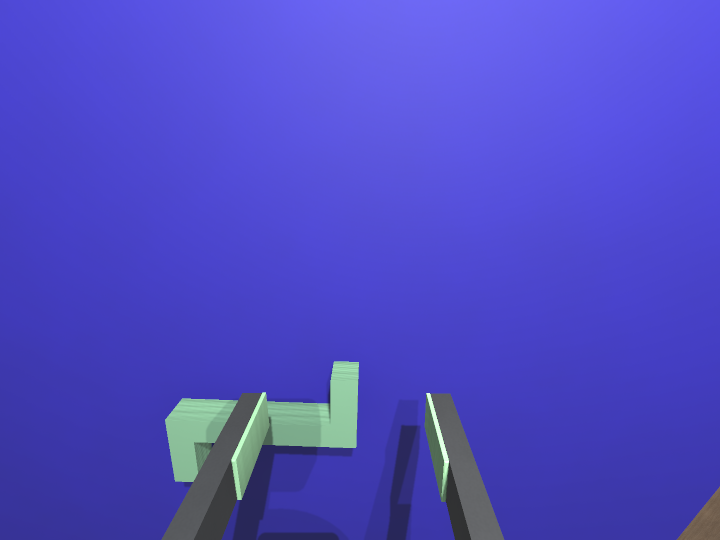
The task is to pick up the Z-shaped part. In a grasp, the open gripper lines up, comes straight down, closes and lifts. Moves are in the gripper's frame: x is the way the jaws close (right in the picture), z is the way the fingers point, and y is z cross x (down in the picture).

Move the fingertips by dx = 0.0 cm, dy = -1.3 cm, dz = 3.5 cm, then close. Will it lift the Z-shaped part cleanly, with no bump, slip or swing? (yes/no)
no

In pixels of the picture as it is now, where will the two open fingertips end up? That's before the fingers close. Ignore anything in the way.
(284, 346) and (416, 346)
